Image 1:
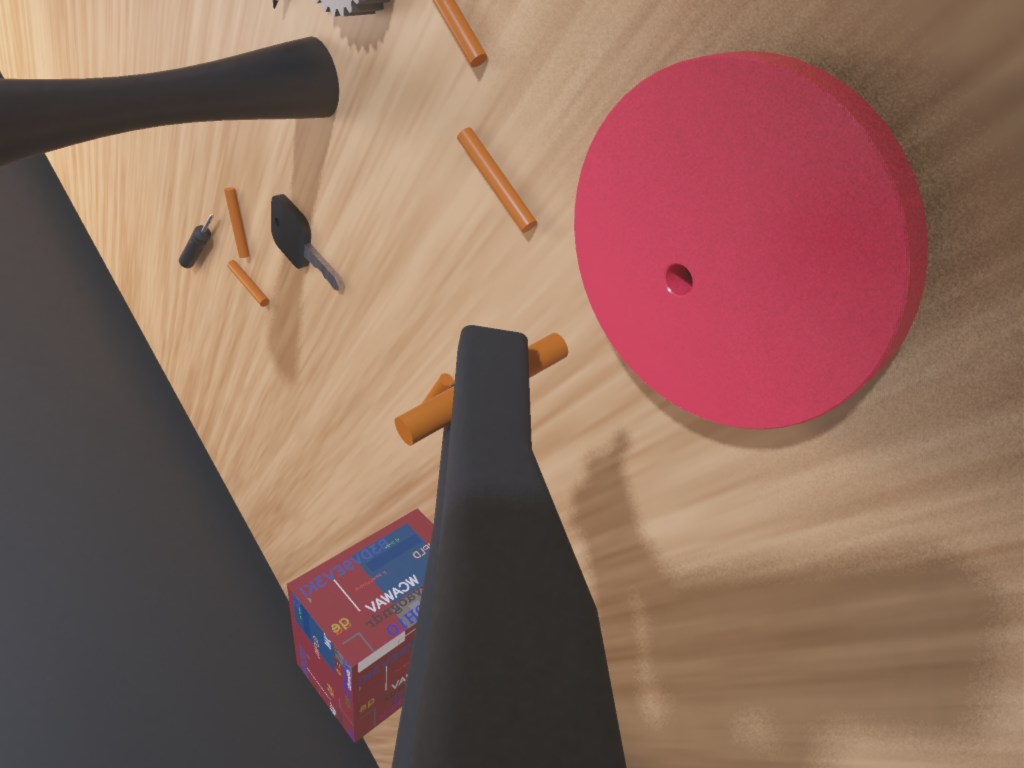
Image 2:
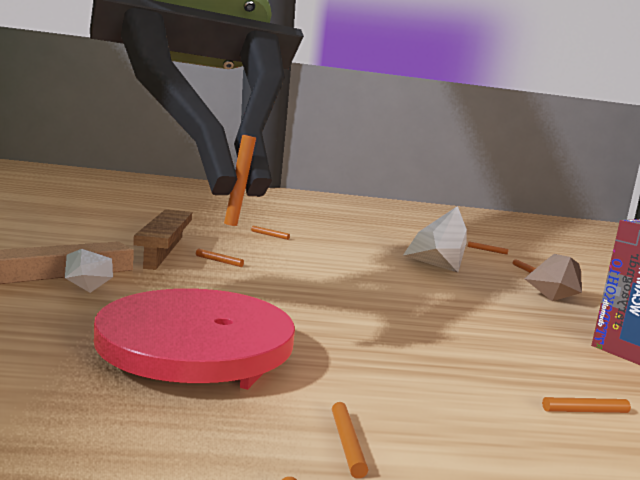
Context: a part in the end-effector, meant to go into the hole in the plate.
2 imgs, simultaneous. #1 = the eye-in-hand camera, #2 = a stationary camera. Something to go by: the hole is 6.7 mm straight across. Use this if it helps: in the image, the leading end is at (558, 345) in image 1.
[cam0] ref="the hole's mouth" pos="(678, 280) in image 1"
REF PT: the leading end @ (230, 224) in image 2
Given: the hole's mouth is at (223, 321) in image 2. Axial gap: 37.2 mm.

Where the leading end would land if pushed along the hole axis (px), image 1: (683, 285)
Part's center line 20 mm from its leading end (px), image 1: (468, 395)
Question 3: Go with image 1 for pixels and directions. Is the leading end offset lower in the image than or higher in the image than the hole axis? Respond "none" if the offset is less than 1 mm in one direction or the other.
Lower
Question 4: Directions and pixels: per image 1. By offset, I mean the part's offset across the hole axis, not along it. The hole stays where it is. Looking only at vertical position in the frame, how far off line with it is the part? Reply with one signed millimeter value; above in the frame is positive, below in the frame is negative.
-1 mm
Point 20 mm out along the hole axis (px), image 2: (228, 270)
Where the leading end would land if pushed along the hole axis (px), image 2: (222, 319)
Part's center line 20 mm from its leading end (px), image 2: (242, 170)
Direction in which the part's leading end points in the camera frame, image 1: [0.76, -0.43, 0.49]
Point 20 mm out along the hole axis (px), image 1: (615, 310)
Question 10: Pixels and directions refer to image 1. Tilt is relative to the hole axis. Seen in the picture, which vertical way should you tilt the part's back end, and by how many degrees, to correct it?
Up, 2.7°
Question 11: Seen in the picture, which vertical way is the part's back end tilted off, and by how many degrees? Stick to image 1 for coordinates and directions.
Down, 2.7°
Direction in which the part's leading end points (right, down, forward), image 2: [-0.23, 0.96, 0.17]
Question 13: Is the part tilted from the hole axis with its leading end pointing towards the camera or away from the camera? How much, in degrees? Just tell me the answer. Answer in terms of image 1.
6.7 degrees towards
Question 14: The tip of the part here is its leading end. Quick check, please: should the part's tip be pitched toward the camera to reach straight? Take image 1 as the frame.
No
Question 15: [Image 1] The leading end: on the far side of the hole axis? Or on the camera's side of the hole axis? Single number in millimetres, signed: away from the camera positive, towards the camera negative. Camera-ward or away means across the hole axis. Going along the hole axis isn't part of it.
-1
